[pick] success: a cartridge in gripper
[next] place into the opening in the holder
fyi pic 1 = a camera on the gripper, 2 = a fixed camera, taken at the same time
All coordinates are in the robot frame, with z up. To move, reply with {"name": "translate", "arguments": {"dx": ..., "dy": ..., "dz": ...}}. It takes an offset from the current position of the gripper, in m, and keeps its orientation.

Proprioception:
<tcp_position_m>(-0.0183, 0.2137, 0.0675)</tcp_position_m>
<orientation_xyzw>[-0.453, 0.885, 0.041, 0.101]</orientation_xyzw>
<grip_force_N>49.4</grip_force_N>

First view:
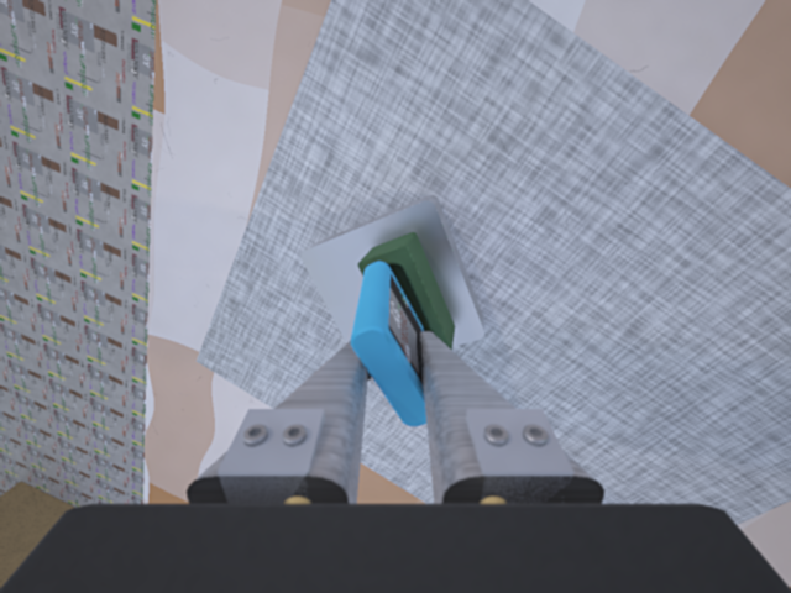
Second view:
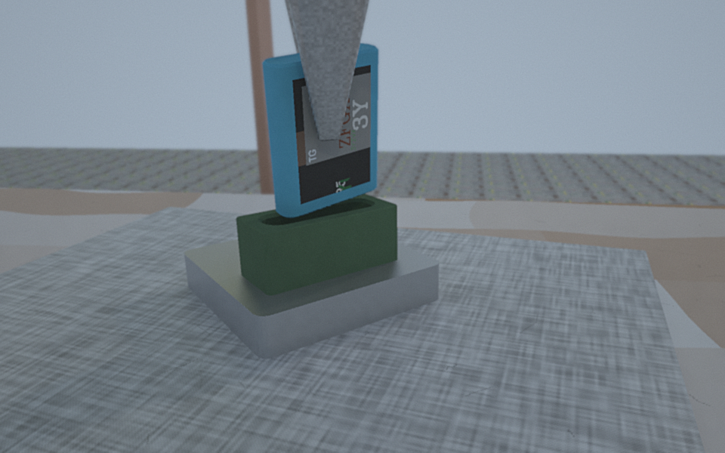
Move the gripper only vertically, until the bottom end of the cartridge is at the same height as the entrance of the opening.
{"name": "translate", "arguments": {"dx": 0.0000, "dy": 0.0000, "dz": -0.0030}}
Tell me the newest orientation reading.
[-0.453, 0.885, 0.041, 0.101]
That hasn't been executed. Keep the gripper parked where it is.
{"name": "translate", "arguments": {"dx": 0.0000, "dy": 0.0000, "dz": 0.0000}}
